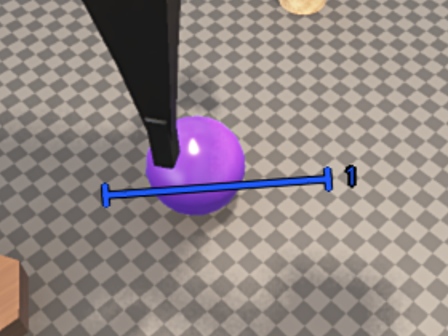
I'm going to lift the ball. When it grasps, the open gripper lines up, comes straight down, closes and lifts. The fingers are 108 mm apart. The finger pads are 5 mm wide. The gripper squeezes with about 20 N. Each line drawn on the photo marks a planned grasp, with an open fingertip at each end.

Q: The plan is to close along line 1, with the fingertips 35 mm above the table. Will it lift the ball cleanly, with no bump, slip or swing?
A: No
